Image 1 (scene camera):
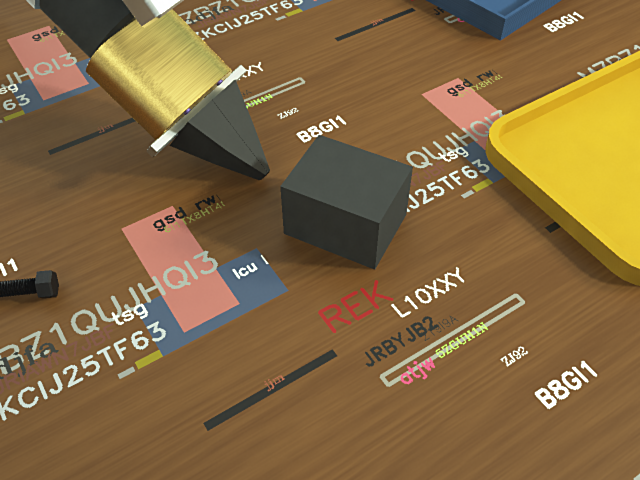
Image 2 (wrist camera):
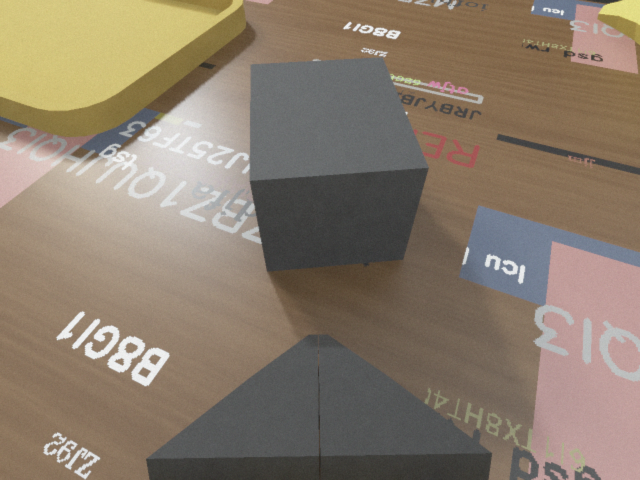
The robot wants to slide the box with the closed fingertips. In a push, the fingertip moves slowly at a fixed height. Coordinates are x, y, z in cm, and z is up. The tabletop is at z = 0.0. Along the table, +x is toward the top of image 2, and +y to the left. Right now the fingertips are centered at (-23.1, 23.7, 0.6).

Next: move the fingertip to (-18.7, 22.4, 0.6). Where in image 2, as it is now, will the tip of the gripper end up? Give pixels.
(353, 235)

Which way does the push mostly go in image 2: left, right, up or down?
up

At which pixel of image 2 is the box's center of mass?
(326, 161)

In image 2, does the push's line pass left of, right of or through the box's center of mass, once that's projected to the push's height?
Right of it

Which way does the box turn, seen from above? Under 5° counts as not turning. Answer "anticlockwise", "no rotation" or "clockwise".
anticlockwise
